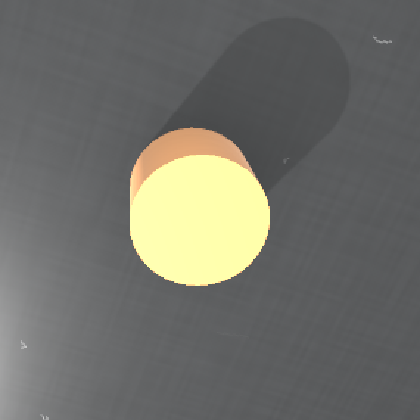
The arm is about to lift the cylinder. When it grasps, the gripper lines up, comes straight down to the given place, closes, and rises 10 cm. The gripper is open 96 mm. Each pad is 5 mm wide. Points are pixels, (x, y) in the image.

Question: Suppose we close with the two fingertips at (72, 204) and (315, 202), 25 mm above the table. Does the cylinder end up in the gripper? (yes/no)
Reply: yes
